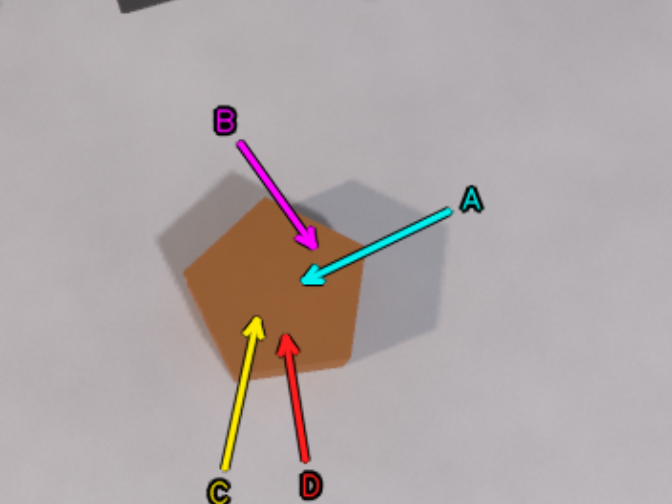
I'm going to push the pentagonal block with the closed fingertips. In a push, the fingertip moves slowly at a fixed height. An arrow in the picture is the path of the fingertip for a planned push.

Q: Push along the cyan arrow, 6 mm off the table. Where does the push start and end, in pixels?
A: From (448, 211) to (304, 280)

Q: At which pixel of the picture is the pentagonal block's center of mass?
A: (278, 295)

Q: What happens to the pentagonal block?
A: It slides along with almost no turn.
